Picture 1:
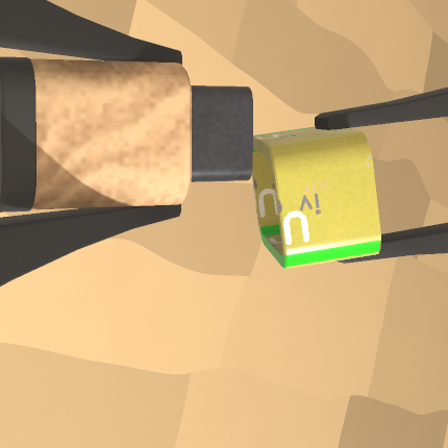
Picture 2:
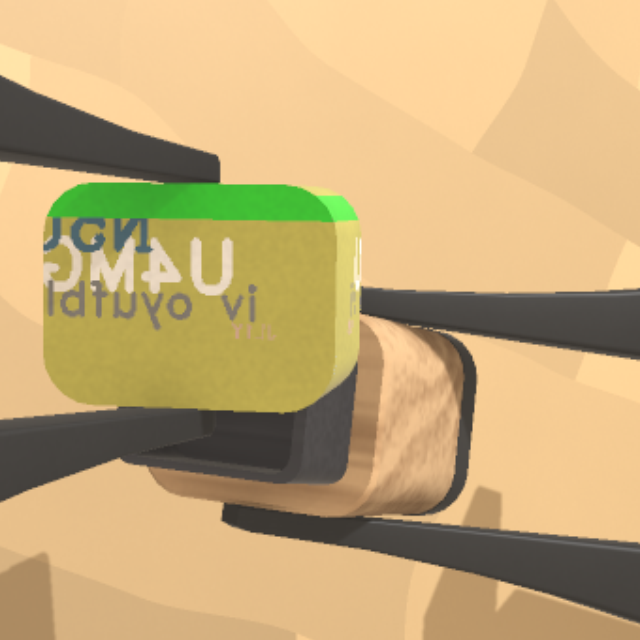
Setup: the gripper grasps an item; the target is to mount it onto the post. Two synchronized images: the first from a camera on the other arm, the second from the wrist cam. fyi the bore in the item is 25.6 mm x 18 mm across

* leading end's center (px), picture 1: [265, 199]
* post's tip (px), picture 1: [226, 133]
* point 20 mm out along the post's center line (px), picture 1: [319, 132]
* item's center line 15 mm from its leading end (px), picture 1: [341, 187]
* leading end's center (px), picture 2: [225, 287]
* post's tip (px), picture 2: [210, 399]
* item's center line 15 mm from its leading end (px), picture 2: [192, 295]
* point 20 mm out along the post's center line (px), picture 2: [119, 390]
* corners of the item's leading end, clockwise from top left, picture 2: [95, 183], [362, 186], [358, 394], [93, 384]
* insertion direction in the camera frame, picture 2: [0.44, 0.10, 0.89]
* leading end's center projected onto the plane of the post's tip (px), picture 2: [251, 293]
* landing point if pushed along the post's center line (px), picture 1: [234, 200]

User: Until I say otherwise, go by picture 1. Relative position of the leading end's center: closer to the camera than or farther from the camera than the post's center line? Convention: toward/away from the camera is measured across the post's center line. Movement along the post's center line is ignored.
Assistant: closer

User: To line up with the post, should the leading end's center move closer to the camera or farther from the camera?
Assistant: farther

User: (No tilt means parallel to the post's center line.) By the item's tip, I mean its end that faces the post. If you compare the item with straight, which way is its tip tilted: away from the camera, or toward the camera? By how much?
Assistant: Away from the camera, 16 degrees

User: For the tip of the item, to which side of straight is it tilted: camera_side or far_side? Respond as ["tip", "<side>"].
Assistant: ["tip", "far_side"]

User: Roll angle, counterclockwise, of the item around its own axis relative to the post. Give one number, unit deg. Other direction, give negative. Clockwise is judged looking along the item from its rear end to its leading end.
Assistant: 3

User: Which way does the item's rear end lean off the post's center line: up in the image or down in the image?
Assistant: up

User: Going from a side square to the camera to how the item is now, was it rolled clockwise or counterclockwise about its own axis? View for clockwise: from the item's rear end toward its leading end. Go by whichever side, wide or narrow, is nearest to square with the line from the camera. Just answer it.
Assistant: counterclockwise

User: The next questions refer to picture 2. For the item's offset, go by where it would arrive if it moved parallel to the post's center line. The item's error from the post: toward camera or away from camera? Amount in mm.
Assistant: Toward camera, 3 mm.

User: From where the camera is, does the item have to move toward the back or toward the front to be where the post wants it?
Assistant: back
